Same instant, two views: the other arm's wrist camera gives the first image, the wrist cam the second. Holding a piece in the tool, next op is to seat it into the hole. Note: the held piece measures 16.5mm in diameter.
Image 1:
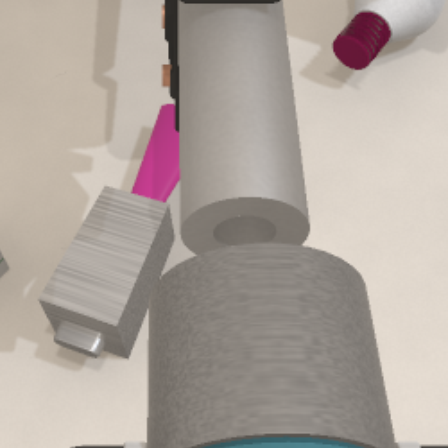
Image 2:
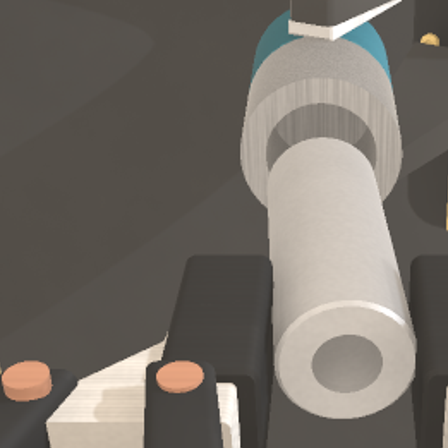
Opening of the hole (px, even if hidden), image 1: (256, 303)
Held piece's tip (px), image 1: (244, 232)
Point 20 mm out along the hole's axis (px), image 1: (245, 173)
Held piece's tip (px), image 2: (321, 188)
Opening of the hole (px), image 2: (321, 155)
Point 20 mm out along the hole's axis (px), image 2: (321, 213)
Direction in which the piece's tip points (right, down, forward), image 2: [-0.08, -0.53, 0.84]
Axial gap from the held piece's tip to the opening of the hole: 10.2 mm
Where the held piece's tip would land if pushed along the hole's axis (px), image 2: (321, 160)
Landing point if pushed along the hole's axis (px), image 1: (250, 303)
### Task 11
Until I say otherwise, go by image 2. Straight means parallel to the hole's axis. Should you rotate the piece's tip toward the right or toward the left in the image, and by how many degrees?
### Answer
Toward the right, 3°
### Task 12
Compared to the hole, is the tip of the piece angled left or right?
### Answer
Left.
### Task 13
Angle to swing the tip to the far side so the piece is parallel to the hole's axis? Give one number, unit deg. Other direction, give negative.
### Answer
0
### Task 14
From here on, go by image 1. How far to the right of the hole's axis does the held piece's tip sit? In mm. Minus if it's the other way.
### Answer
-0.7
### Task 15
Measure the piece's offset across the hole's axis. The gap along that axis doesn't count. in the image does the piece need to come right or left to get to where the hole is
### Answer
right
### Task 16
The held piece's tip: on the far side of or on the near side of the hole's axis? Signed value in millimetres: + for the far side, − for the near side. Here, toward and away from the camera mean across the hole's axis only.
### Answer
-0.1
